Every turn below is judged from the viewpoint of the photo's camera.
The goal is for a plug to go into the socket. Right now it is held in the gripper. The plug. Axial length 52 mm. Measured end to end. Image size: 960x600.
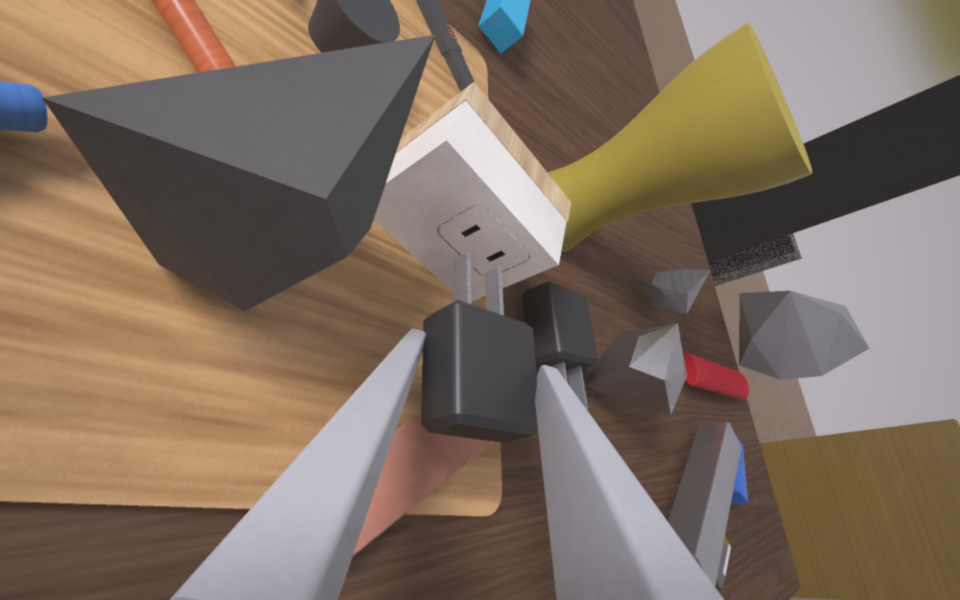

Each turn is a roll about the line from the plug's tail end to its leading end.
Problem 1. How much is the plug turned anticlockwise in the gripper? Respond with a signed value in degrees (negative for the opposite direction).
-30.8
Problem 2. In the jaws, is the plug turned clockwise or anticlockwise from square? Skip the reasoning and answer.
Clockwise
